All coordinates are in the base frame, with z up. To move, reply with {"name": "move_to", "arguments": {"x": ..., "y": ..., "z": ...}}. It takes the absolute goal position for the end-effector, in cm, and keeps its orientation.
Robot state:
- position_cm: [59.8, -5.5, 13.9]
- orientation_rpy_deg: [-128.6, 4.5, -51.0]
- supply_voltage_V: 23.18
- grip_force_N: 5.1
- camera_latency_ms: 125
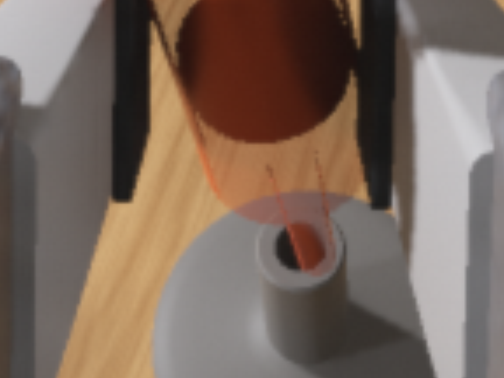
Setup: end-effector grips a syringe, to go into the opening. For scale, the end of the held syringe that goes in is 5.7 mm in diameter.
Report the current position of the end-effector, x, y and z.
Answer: [59.8, -5.5, 13.9]
